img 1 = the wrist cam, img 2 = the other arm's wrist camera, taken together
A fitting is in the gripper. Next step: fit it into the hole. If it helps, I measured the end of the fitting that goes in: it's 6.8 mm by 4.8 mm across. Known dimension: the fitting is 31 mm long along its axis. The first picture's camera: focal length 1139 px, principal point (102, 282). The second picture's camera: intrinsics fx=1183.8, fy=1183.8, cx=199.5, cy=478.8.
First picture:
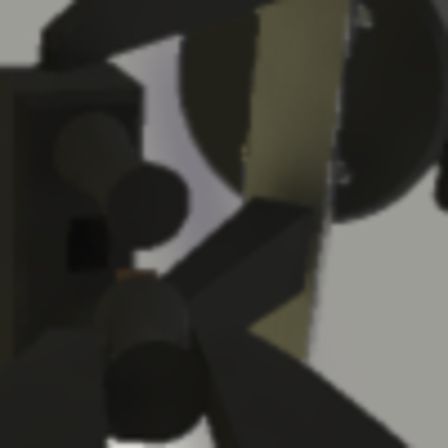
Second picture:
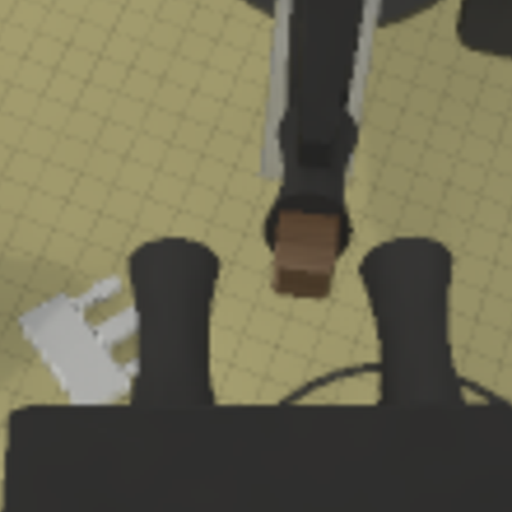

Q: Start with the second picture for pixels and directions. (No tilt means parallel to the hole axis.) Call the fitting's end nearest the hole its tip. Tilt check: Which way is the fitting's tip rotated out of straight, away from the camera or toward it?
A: The tip is rotated 17° toward the camera.
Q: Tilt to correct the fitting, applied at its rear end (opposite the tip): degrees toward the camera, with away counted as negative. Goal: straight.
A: 17°
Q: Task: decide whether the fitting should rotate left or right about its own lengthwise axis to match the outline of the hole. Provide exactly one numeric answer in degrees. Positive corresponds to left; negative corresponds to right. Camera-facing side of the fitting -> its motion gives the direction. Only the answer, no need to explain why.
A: 1
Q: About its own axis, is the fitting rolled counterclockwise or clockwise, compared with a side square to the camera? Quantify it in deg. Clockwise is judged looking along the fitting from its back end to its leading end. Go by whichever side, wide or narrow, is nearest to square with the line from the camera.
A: Unclear from this view: probably between 9° clockwise and 25° counterclockwise. A closer look or another angle would help.
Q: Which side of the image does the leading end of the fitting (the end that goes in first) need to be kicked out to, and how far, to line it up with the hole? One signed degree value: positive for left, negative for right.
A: -6°
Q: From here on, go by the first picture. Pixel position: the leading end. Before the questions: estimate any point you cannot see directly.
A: (136, 293)
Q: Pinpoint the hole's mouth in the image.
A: (88, 244)
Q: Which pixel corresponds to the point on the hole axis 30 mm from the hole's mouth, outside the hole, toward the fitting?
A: (169, 344)
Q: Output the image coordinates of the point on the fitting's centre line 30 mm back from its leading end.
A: (154, 387)
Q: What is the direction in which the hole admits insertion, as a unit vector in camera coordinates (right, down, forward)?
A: [-0.31, -0.40, 0.86]
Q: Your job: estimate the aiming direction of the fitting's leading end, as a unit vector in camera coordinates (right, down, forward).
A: [-0.03, -0.28, 0.96]
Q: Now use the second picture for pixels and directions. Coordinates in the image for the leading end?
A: (302, 284)
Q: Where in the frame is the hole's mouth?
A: (298, 434)
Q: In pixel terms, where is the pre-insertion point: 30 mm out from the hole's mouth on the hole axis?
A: (286, 204)
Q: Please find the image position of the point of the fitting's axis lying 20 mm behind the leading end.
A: (312, 184)
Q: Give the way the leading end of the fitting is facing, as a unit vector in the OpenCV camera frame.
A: [-0.12, 0.72, -0.68]
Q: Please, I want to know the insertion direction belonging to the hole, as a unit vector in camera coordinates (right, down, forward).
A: [0.01, 0.89, -0.45]
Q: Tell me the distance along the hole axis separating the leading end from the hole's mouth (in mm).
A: 19 mm
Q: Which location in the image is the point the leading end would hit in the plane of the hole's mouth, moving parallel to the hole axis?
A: (310, 433)
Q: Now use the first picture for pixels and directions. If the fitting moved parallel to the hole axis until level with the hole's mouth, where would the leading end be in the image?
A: (89, 235)
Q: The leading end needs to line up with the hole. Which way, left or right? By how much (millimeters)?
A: 0 mm
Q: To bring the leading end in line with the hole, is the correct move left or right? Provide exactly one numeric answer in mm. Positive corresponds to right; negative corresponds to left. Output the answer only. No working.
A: 0
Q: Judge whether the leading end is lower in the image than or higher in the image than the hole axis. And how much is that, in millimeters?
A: Higher, 1 mm
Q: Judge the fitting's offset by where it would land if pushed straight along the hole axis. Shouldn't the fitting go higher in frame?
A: No
